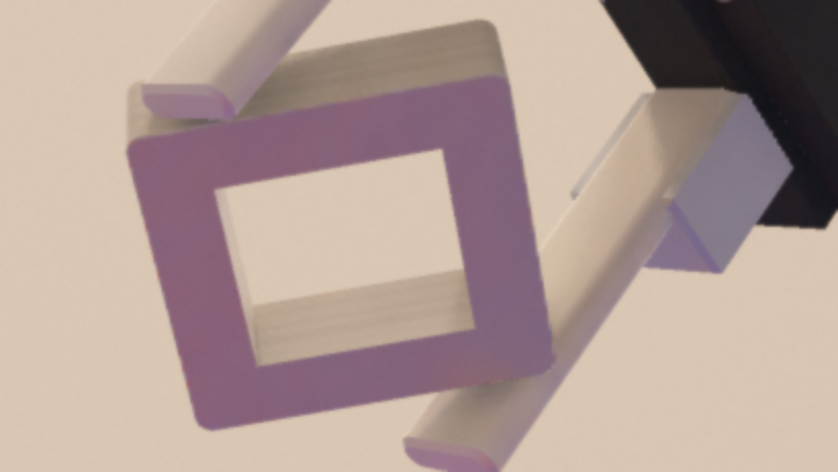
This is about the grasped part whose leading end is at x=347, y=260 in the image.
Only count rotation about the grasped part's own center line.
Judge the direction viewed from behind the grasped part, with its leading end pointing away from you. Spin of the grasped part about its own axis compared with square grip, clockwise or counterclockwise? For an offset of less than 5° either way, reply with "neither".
Counterclockwise
